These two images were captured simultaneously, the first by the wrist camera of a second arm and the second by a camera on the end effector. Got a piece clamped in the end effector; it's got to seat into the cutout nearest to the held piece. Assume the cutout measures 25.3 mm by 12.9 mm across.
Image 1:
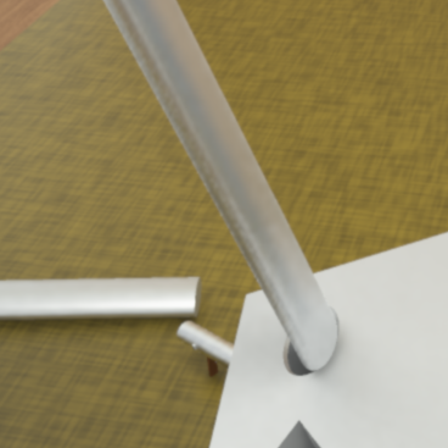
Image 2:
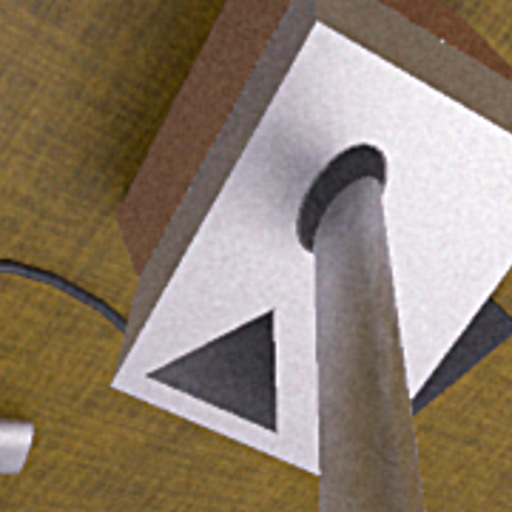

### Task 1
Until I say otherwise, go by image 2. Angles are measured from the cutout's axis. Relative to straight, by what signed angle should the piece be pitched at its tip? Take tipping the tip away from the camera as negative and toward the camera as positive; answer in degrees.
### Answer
-4°

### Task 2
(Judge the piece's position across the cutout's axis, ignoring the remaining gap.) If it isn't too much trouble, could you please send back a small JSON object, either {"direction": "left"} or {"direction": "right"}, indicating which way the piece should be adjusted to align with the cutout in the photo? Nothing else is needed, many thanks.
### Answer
{"direction": "left"}

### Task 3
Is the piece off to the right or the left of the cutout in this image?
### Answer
The right

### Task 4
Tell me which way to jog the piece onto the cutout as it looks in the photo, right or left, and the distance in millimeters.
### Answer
Left, 0.6 millimeters

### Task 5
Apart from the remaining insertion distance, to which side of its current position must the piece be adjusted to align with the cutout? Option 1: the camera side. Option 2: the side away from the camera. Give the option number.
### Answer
1

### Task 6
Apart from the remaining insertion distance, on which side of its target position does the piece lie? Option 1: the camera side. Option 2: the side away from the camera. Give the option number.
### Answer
2

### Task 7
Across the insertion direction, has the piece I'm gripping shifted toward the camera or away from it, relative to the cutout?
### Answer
It has shifted away from the camera.
